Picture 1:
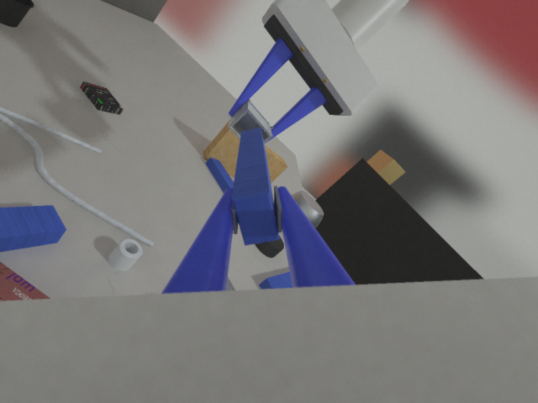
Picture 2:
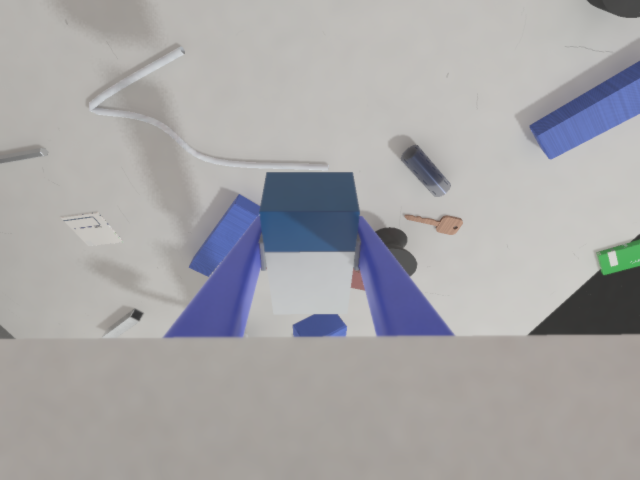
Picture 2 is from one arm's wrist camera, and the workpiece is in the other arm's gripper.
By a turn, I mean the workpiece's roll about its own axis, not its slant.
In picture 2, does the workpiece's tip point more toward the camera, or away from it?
Toward
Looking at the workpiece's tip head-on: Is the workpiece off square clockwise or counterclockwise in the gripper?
Clockwise
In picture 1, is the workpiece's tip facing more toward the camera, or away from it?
Away
